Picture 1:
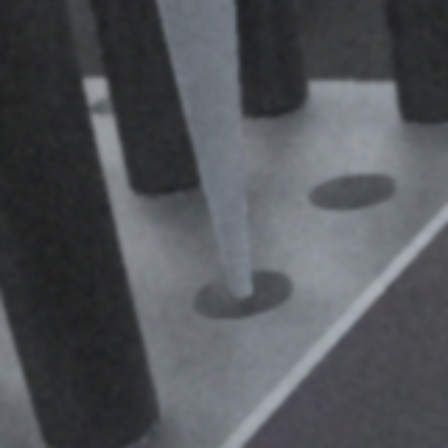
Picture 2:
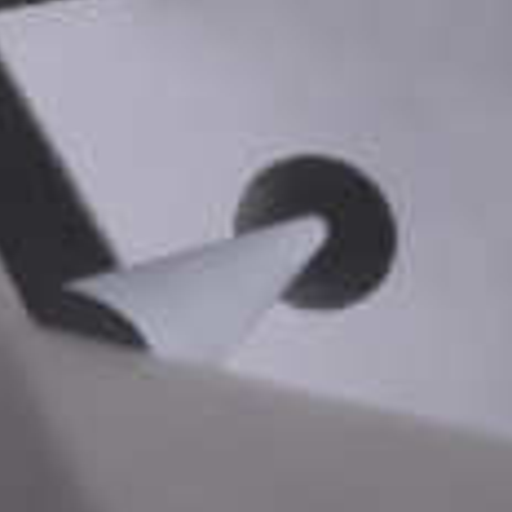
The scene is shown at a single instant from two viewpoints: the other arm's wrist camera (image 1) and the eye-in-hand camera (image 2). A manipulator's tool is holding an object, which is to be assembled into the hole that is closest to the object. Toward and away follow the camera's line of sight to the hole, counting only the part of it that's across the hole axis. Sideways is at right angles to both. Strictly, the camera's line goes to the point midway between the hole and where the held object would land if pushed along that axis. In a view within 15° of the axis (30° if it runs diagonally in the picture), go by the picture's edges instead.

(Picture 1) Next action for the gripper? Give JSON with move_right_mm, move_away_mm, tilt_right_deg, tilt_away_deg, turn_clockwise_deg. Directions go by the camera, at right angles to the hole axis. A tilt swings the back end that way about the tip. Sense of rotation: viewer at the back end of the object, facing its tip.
{"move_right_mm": 0.1, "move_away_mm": 0.2, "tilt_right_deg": -2, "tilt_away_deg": 0, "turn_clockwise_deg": 0}
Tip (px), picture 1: (242, 293)
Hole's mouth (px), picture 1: (243, 293)
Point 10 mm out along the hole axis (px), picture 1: (226, 208)
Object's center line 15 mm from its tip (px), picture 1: (220, 162)
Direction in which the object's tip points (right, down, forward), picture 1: [0.08, 0.84, 0.54]
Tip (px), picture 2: (311, 230)
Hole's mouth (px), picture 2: (314, 233)
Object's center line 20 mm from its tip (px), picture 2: (231, 282)
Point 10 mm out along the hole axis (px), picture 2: (277, 253)
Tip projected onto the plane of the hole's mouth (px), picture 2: (312, 230)
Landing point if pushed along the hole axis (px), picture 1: (242, 294)
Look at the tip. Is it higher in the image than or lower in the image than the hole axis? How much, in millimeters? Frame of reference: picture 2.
0.2 mm higher
